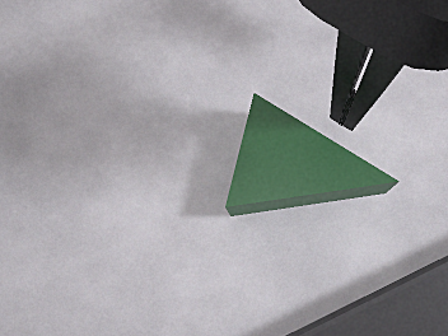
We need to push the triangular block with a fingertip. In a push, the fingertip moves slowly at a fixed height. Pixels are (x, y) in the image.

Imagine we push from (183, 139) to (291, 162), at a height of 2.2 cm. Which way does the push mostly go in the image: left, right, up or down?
right

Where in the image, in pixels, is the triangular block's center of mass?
(291, 166)

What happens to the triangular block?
It slides along with almost no turn.
